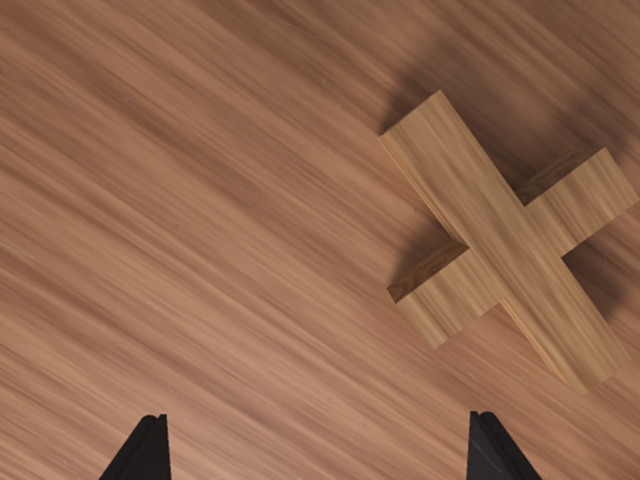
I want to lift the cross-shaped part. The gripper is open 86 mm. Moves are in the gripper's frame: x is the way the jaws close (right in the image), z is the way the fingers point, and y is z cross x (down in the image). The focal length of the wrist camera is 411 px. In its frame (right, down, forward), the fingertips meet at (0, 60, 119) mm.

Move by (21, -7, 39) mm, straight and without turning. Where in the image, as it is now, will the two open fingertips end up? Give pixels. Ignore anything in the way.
(259, 365) and (486, 363)

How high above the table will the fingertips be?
35 mm

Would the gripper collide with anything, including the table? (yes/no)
no
